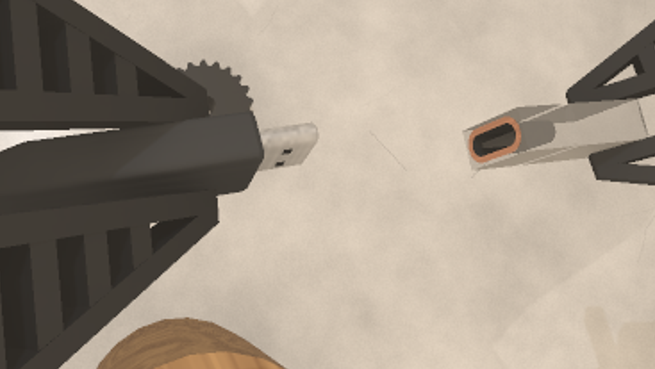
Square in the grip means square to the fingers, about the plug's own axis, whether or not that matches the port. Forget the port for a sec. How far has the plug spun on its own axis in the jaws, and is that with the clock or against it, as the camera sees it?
20 degrees against the clock
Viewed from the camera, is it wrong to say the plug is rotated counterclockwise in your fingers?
No
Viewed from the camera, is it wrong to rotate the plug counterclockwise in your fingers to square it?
Yes
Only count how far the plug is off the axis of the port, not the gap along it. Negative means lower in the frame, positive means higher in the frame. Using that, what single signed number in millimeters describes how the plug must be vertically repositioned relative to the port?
-1.6 mm
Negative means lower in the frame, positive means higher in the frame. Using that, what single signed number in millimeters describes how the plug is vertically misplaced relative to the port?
+1.6 mm
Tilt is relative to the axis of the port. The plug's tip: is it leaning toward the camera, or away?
toward
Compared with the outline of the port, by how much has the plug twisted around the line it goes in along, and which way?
Anticlockwise, 10°.
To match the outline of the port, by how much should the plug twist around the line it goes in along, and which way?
Clockwise, 10°.
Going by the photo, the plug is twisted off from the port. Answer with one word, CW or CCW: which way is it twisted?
CCW
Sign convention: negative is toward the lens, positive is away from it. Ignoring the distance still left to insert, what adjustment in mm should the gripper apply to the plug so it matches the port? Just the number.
6.4
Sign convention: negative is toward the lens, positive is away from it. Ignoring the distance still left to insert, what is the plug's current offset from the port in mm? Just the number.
-6.4
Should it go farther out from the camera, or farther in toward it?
Farther out from the camera, 6.4 mm.
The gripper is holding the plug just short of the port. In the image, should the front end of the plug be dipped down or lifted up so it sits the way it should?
down
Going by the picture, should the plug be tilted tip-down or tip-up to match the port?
tip-down
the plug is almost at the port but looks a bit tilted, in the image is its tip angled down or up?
its tip is angled up.
